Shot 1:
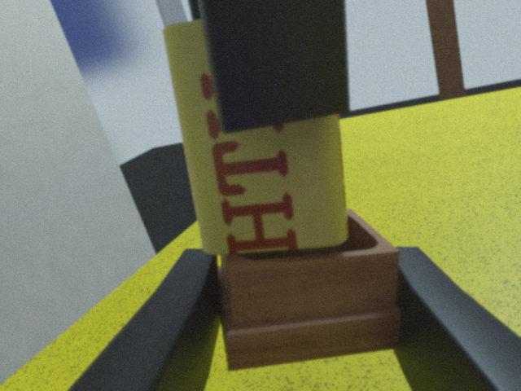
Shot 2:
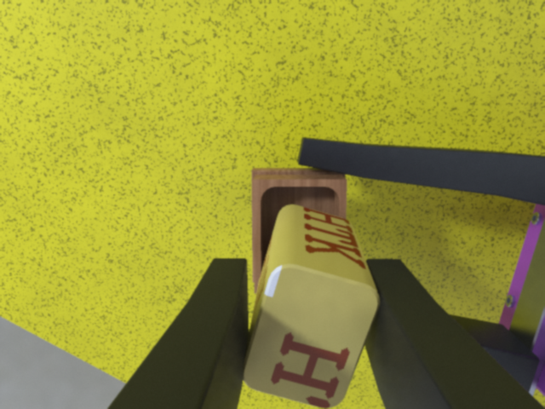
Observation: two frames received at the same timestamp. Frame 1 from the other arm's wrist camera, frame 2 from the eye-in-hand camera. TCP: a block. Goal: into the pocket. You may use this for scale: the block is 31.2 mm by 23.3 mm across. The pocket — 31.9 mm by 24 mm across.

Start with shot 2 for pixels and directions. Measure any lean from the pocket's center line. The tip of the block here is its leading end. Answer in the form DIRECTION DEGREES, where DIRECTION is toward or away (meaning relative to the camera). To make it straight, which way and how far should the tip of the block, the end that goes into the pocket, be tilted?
away 6

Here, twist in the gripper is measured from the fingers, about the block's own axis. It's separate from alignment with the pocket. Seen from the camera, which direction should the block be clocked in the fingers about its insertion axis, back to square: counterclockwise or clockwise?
counterclockwise

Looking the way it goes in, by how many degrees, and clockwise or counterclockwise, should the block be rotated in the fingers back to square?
It should be rotated 16° counterclockwise back to square.

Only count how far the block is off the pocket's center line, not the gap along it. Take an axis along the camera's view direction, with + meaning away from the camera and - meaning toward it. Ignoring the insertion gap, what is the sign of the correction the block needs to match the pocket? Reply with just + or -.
-
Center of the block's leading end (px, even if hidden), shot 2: (304,258)
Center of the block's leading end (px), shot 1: (276,230)
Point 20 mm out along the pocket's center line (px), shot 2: (302,256)
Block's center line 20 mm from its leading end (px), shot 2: (306,287)
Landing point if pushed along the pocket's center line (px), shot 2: (304,256)
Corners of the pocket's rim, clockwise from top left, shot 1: (227,221), (346,211), (385,248), (238,262)
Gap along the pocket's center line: 1.8 mm
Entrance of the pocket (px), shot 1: (299,233)
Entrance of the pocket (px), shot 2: (299,237)
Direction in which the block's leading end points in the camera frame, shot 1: [0.13, 0.95, 0.29]

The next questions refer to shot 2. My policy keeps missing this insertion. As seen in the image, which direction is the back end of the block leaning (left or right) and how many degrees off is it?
Left, 3 degrees
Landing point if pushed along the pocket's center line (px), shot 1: (276,238)
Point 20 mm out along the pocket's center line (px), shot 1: (300,149)
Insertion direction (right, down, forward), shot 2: [0.02, -0.17, 0.98]

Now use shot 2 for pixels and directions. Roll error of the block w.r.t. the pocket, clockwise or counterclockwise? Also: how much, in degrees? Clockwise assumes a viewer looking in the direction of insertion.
16 deg clockwise

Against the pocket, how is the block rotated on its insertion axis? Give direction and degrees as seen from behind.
Clockwise 16°
